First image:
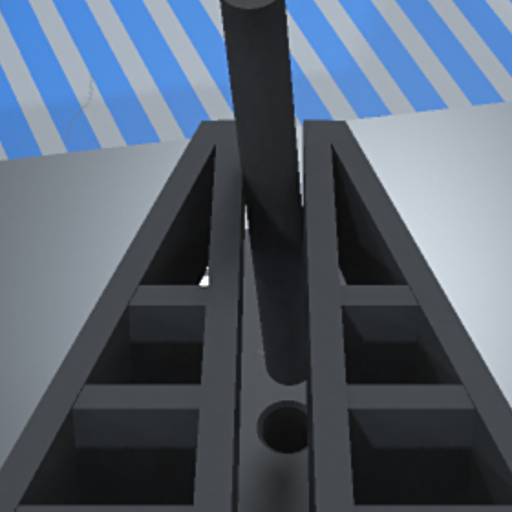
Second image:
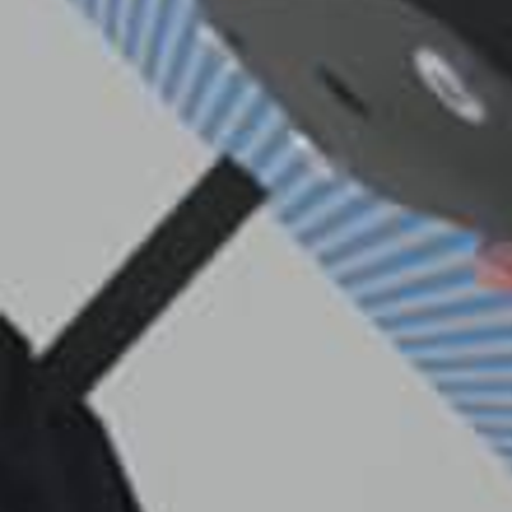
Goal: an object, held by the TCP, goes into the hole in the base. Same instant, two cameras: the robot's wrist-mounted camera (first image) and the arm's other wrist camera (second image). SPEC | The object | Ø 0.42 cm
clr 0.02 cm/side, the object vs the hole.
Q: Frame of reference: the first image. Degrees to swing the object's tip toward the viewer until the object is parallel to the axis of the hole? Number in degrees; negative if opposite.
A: 4

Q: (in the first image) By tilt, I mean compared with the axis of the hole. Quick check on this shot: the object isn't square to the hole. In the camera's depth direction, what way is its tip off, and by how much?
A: Away from the camera, 4°

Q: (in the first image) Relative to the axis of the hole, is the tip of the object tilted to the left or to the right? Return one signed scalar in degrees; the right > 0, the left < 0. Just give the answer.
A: 3

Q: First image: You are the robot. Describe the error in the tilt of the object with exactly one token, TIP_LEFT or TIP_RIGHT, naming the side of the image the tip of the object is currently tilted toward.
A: TIP_RIGHT

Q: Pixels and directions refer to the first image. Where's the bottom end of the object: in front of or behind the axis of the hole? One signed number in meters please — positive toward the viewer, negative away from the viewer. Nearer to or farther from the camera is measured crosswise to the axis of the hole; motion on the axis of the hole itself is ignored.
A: -0.0012
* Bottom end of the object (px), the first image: [290, 363]
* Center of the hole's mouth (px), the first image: [287, 427]
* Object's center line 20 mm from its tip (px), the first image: [276, 227]
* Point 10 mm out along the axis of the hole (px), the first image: [288, 360]
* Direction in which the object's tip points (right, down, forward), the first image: [0.06, 0.67, 0.74]
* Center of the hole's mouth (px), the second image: [345, 97]
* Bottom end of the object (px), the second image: [245, 174]
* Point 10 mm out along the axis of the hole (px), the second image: [228, 204]
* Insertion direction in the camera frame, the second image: [0.73, -0.68, 0.00]
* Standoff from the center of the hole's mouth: 0.0078 m
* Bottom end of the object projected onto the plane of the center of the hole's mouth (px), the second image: [335, 91]
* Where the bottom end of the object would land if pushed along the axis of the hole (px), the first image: [289, 414]

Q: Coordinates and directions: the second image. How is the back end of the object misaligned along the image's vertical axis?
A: Tilted down

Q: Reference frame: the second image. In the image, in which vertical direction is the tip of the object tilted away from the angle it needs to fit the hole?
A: Up
